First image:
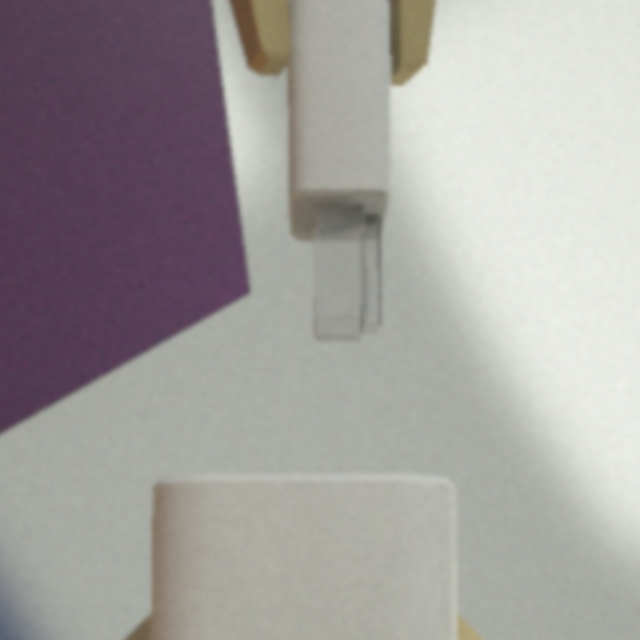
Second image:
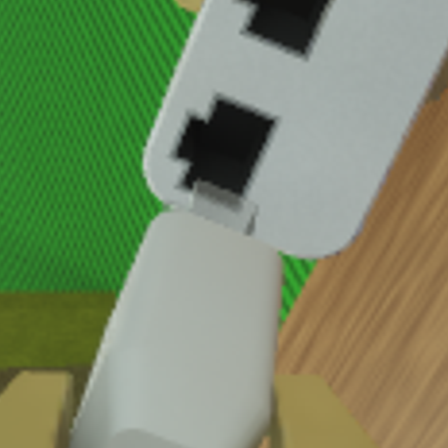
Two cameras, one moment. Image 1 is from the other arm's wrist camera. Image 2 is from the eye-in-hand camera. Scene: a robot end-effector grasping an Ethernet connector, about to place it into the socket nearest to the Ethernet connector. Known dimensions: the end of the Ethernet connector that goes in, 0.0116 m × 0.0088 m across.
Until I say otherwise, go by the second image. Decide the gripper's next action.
It's lined up and straight, so push it straight in.
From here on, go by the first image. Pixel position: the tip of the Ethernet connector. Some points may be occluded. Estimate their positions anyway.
x=339, y=330
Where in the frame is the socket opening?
x=339, y=507
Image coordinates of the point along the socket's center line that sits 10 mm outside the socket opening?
x=339, y=431
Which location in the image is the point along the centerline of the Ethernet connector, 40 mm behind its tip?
x=336, y=41
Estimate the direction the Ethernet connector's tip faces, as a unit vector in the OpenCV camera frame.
[0.01, 1.00, -0.07]
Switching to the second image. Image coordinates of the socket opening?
x=227, y=153
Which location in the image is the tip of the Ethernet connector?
x=207, y=236
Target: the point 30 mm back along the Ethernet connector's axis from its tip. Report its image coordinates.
x=175, y=384
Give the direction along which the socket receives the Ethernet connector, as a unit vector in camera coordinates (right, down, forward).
[0.11, -0.38, 0.92]
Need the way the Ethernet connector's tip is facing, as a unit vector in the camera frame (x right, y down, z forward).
[0.11, -0.38, 0.92]
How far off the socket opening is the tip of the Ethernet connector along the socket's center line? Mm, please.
23.8 mm
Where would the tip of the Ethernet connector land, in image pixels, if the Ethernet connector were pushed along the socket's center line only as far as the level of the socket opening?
x=226, y=155
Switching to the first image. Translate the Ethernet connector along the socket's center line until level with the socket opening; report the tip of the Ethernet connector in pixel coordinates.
x=339, y=507
